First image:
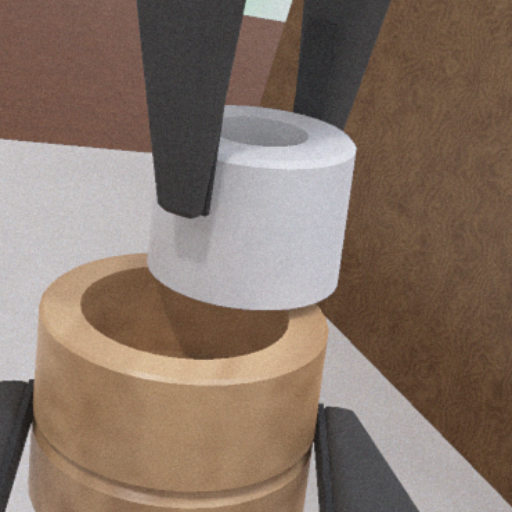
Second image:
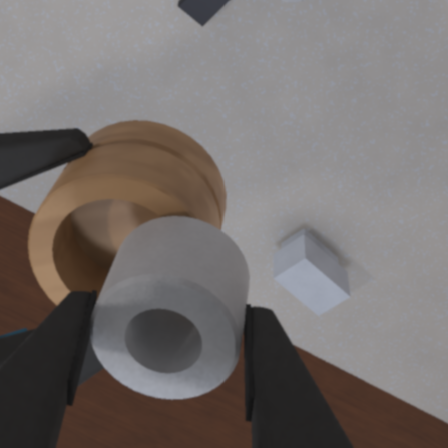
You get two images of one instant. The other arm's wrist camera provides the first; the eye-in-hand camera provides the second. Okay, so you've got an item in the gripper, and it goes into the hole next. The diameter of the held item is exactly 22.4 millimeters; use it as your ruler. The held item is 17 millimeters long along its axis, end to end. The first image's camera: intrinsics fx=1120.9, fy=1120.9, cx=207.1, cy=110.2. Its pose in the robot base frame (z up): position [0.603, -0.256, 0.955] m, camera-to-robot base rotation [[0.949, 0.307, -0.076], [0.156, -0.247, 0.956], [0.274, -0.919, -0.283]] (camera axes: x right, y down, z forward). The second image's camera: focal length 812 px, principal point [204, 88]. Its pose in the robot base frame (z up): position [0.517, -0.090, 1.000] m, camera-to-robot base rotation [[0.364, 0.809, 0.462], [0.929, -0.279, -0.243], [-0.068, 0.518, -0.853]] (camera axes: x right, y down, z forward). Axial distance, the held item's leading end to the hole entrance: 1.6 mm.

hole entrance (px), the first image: [185, 308]
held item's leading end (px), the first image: [242, 267]
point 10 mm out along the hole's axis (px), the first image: [193, 223]
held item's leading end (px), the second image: [181, 275]
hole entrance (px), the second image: [118, 259]
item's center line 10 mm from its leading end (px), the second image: [171, 312]
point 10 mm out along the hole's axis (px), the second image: [103, 294]
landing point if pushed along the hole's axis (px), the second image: [183, 269]
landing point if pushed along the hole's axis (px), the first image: [240, 280]
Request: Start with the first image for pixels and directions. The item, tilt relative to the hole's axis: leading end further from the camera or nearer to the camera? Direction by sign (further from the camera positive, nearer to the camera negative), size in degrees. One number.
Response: 0.0
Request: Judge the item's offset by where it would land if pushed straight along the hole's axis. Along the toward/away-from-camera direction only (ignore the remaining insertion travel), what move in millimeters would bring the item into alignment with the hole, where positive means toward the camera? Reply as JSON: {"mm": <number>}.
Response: {"mm": 9.3}
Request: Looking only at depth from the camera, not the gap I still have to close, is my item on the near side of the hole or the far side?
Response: It's on the far side.
